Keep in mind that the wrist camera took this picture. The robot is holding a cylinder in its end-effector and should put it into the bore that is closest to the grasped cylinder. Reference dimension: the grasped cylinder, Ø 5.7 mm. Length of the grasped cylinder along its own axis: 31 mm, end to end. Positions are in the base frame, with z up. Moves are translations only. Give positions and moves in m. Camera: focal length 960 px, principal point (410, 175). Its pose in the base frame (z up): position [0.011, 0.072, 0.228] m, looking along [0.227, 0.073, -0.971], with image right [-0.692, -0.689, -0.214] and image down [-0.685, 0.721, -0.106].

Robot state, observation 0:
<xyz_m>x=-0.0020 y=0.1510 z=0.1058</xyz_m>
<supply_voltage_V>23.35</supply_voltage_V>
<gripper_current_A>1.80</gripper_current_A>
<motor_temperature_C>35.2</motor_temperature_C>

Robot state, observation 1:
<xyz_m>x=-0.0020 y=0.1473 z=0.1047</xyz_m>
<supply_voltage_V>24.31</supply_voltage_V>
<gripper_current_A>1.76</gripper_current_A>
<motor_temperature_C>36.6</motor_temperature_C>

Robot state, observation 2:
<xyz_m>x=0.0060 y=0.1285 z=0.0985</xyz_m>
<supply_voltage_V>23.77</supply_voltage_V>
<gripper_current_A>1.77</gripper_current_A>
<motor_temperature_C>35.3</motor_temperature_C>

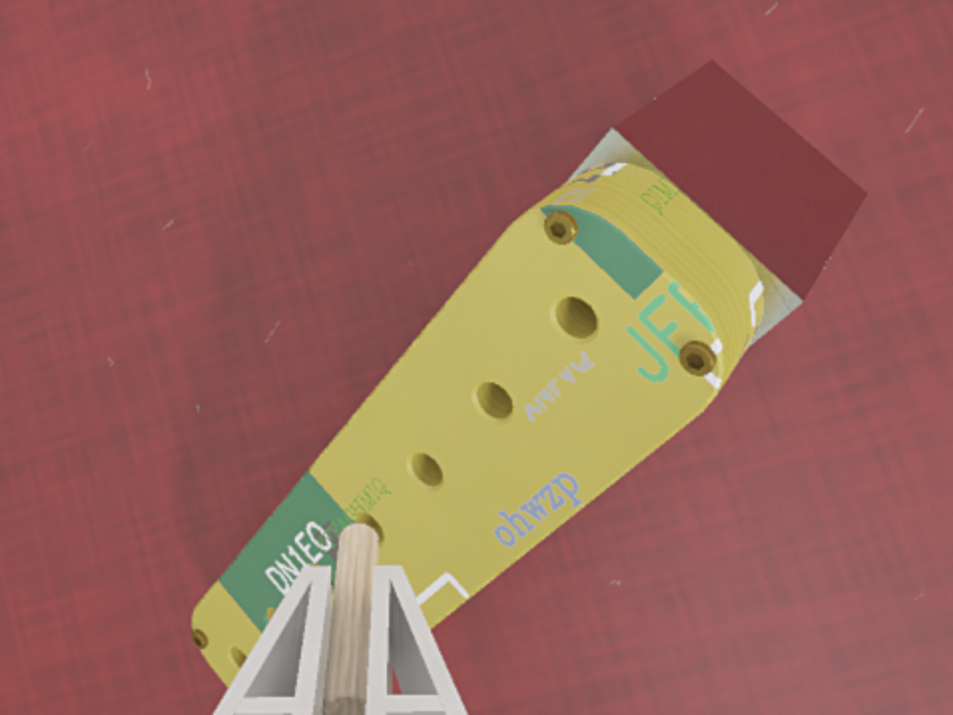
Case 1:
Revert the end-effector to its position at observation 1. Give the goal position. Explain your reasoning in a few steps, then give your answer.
Now at x=0.0060 y=0.1285 z=0.0985
Move by x=-0.0080 y=0.0188 z=0.0062
x: 0.0060 - 0.0080 = -0.0020
y: 0.1285 + 0.0188 = 0.1473
z: 0.0985 + 0.0062 = 0.1047
Final answer: x=-0.0020 y=0.1473 z=0.1047
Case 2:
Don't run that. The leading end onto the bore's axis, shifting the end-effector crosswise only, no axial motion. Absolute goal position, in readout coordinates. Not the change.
x=0.0061 y=0.1284 z=0.0986
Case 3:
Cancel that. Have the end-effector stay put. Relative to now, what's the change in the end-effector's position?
x=0.0000 y=0.0000 z=0.0000
